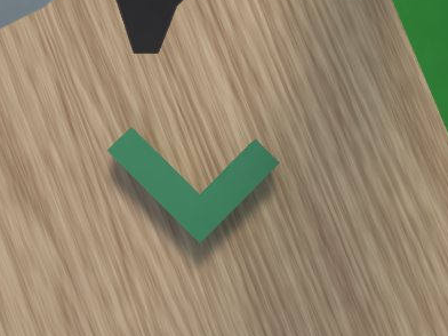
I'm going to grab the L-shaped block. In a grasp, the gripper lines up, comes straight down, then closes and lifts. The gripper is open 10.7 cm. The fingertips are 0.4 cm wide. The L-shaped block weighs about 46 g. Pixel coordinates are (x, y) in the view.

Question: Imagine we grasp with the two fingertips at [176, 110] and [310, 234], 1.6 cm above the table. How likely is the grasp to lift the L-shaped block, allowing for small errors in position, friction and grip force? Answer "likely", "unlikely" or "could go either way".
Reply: likely
